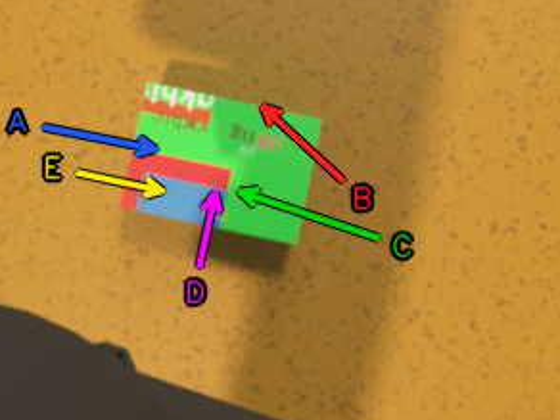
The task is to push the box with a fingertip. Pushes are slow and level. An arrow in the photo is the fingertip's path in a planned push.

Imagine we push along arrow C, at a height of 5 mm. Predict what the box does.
It slides, and turns clockwise by about 15° (seen from above).
